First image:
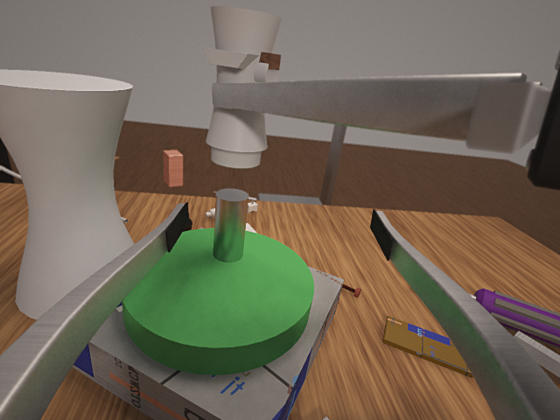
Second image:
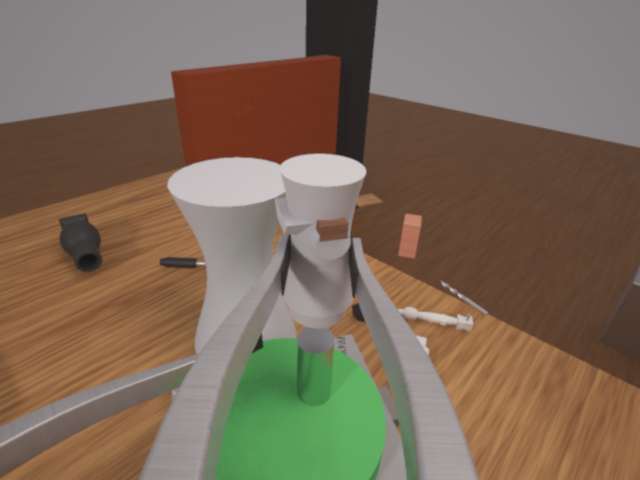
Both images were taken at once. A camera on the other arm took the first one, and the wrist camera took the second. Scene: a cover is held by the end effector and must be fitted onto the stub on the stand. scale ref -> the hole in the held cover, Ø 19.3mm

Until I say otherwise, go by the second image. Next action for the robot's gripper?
It's lined up and straight, so guide it straight on.
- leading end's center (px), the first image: [235, 160]
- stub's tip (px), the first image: [232, 194]
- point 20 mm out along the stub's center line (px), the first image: [235, 159]
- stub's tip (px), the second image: [315, 339]
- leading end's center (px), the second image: [317, 308]
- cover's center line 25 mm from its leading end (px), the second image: [319, 263]
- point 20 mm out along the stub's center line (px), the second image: [317, 307]
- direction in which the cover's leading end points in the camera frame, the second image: [-0.03, 0.85, 0.53]
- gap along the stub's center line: 19.4 mm
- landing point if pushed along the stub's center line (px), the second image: [316, 339]
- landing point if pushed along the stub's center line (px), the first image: [233, 194]
